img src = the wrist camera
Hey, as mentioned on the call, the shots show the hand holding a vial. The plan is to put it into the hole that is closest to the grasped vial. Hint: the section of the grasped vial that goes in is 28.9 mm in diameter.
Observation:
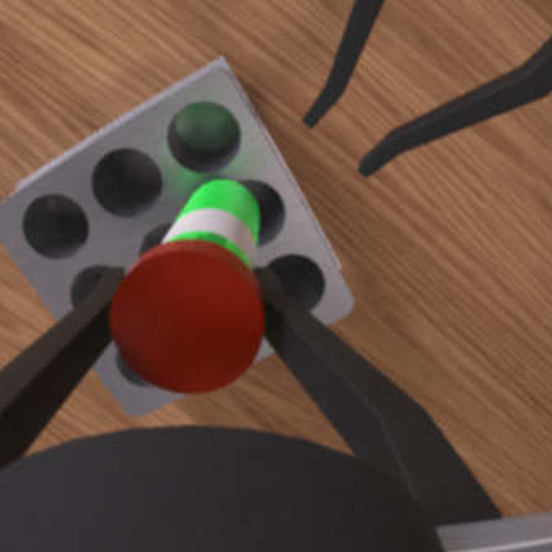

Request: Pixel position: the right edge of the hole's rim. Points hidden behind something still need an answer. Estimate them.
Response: (285, 211)
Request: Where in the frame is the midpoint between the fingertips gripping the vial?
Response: (189, 284)
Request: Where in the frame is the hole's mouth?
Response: (250, 214)
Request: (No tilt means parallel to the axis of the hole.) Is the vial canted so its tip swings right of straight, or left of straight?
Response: Right
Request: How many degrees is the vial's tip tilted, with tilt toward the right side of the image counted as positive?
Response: 4°
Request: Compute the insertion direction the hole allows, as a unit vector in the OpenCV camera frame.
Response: [0.05, -0.38, 0.92]
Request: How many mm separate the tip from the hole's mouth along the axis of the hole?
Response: Unclear from this far: probably 4 to 31 mm. A closer look would settle it.
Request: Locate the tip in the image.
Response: (223, 215)
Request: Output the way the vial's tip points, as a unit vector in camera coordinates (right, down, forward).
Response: [0.12, -0.32, 0.94]
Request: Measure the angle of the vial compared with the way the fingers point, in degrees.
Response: 9°
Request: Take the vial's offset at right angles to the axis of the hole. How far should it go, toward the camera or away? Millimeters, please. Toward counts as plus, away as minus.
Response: -4 mm
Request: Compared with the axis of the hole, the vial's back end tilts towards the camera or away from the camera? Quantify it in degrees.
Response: towards, 4°
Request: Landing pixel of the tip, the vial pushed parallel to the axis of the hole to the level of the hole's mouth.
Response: (223, 207)
